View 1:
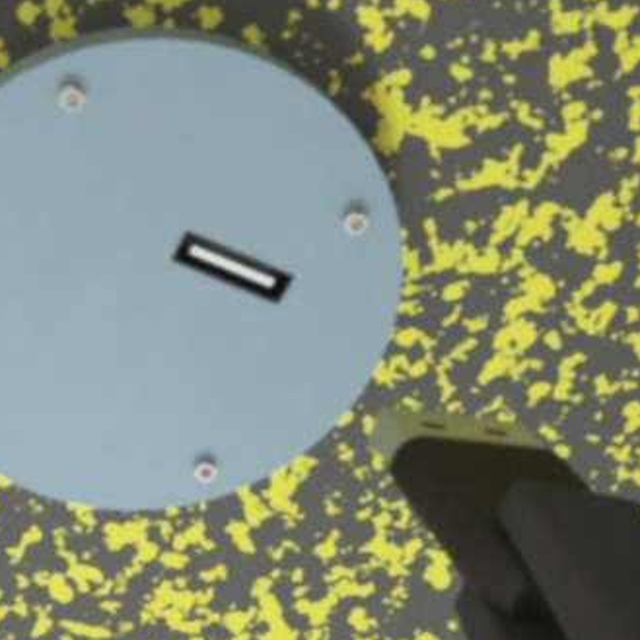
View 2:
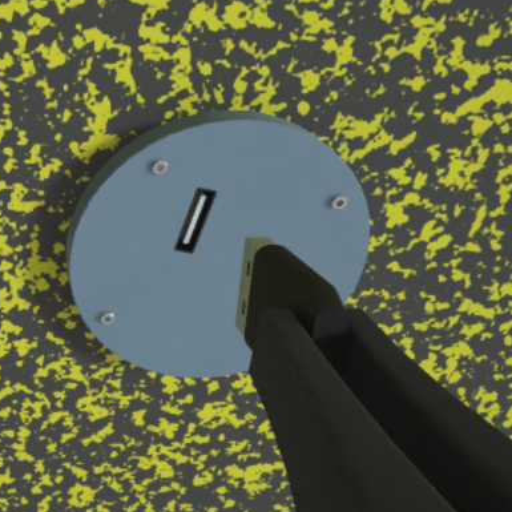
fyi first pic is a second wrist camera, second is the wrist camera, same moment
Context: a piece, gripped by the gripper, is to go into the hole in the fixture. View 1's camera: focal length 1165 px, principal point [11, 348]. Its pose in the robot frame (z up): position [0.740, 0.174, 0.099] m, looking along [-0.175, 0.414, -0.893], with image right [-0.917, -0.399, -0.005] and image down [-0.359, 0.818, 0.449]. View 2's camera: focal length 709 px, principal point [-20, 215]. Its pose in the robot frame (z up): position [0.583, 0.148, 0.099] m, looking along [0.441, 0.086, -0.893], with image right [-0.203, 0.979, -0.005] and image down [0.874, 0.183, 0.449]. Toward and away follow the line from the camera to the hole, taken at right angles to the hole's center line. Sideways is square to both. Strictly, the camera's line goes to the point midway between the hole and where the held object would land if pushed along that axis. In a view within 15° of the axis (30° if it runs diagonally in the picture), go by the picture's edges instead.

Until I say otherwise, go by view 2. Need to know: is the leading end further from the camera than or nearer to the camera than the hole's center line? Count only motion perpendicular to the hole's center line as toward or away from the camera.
nearer

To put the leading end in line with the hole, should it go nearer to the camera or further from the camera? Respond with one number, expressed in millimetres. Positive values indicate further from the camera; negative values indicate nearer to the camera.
18

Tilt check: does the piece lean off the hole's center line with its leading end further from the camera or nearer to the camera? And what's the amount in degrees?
further, 7 degrees

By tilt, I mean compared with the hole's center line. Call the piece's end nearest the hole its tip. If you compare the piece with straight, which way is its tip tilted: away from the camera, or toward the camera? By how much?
Away from the camera, 7 degrees

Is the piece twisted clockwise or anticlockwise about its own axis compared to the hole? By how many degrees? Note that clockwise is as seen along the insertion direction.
anticlockwise, 12 degrees

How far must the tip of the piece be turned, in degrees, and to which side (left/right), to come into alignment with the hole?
6 degrees, right

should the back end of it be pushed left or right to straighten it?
left

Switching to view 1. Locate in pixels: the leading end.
[443, 428]

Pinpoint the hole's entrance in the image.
[232, 268]

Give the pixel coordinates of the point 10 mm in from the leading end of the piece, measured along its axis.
[479, 471]

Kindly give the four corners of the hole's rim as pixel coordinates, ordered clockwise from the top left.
[187, 233], [291, 277], [277, 302], [173, 258]

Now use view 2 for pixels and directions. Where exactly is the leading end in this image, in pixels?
[250, 281]

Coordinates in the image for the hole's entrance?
[195, 221]

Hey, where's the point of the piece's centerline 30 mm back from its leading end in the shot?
[312, 344]

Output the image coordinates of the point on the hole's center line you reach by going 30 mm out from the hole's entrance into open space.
[223, 270]

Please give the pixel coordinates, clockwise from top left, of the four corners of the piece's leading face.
[244, 237], [267, 236], [256, 324], [234, 324]

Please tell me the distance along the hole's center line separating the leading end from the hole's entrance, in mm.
63 mm

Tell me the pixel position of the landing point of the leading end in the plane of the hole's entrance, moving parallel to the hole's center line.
[181, 171]

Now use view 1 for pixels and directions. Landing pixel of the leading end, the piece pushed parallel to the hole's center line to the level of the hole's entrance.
[332, 254]
